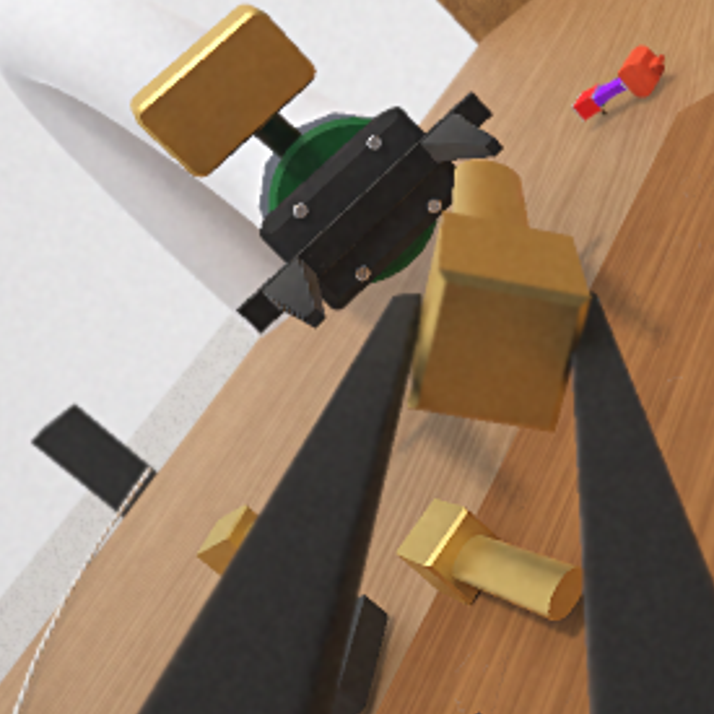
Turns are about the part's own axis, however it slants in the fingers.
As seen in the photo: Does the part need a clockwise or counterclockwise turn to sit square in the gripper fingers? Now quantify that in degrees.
14 deg counterclockwise
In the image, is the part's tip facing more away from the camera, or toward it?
Away
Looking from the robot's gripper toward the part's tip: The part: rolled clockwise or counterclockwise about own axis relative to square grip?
Clockwise
